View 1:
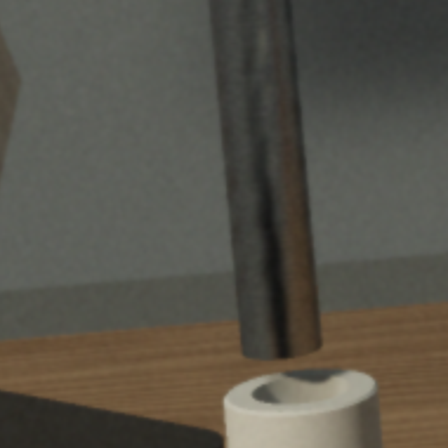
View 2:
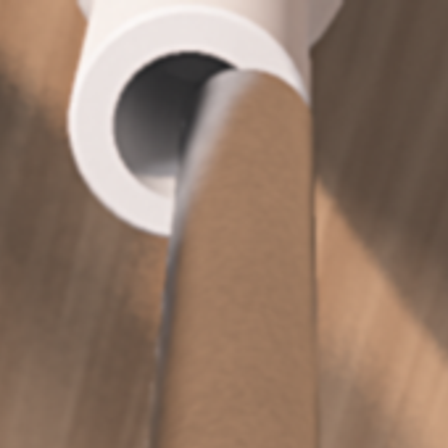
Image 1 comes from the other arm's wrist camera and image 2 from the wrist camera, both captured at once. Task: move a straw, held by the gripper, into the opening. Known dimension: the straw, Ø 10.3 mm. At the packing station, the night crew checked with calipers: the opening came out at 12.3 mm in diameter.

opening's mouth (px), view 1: (300, 389)
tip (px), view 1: (282, 348)
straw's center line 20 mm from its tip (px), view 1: (267, 192)
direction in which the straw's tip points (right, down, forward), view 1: [0.08, 0.99, 0.09]
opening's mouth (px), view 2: (189, 127)
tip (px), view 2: (247, 134)
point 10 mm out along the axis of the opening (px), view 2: (184, 171)
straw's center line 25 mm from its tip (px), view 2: (241, 253)
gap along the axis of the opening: 4.2 mm
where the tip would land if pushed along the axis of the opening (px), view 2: (248, 116)
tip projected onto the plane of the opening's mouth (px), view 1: (285, 381)
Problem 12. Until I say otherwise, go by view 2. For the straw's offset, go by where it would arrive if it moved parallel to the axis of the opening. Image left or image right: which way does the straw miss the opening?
Image right
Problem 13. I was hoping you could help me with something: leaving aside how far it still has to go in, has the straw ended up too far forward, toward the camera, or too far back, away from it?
forward
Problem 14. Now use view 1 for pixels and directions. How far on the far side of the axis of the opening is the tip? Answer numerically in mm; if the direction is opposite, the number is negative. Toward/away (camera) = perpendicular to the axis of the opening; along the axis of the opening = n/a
4.4
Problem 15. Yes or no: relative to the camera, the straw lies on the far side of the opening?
Yes
